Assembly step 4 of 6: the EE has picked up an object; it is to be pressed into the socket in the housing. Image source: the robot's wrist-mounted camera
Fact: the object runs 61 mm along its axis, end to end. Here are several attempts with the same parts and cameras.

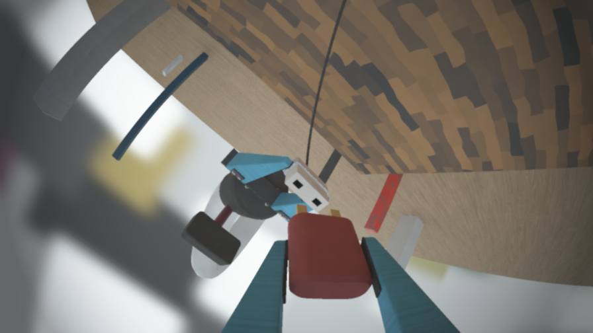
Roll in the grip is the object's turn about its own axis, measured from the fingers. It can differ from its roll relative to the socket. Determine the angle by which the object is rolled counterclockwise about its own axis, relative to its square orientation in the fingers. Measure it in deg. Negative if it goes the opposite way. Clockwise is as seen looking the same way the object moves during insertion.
-14

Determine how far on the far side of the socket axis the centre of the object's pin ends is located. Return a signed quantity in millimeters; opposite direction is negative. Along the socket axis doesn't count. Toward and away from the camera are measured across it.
-4.5

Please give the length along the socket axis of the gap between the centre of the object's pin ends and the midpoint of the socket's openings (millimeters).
28.5

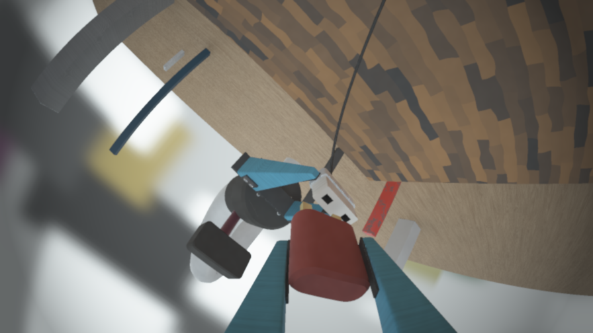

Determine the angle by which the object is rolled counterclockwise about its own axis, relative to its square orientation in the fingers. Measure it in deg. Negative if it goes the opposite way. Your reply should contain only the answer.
-27

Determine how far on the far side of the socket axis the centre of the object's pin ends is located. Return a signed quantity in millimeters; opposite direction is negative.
-6.9

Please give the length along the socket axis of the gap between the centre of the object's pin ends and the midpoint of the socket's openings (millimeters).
7.9

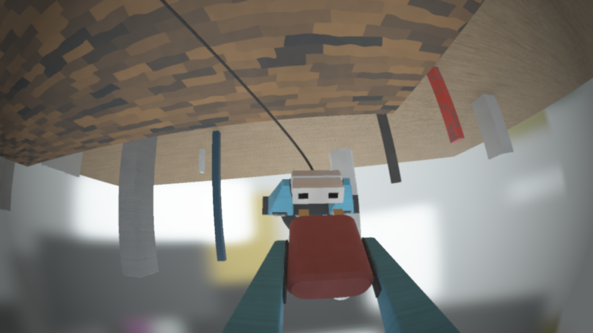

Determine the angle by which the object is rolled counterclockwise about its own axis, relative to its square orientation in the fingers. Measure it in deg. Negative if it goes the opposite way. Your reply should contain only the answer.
0

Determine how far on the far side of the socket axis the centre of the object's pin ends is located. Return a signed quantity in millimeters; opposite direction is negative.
0.0

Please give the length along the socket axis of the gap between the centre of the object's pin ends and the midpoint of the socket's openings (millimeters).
19.3

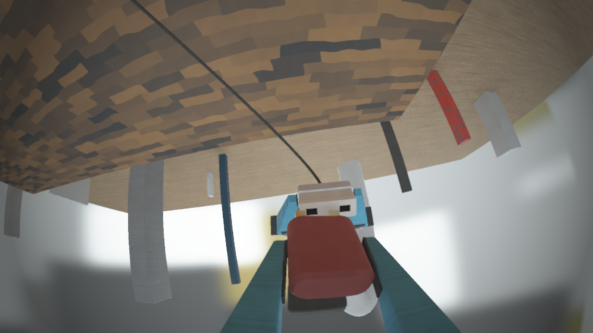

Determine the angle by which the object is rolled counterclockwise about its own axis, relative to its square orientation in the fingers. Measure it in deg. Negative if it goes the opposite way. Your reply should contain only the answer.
-4

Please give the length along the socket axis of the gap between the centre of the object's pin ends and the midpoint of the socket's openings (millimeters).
1.1

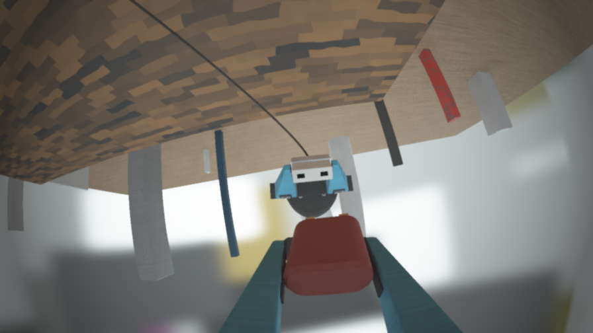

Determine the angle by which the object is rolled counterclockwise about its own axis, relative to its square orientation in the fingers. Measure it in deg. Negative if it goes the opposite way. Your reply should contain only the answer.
8

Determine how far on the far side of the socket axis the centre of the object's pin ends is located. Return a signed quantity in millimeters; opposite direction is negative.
-3.8

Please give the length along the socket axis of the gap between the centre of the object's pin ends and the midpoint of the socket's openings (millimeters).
68.9
